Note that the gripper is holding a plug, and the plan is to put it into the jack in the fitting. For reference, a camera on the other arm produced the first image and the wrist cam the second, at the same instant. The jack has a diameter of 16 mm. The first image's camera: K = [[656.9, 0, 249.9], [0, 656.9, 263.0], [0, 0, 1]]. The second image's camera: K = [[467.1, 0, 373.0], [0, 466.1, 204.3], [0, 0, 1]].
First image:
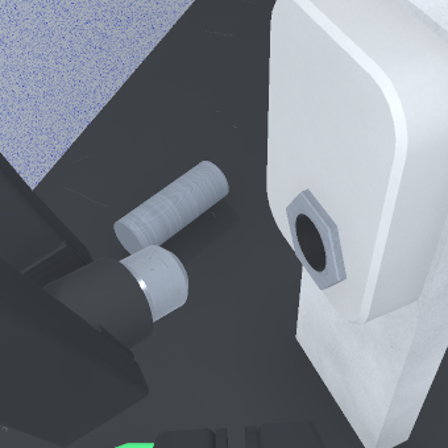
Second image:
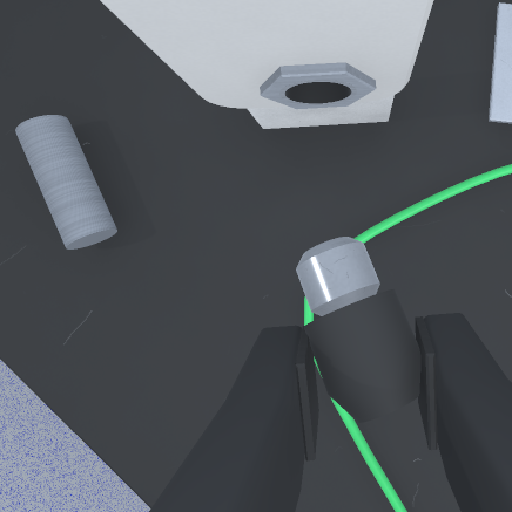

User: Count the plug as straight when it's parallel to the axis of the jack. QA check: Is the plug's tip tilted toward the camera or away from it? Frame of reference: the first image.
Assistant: The tip is tilted 19° away from the camera.

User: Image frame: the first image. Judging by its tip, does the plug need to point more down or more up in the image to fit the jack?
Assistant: down

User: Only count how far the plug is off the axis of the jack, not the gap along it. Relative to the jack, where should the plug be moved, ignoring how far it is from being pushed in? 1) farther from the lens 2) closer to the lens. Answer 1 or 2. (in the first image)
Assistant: 1

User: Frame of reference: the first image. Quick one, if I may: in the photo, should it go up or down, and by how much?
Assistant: Down, 5.1 mm

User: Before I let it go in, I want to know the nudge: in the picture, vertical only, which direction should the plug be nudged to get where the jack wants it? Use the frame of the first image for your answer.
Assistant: Down

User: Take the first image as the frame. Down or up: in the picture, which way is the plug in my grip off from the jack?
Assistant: up
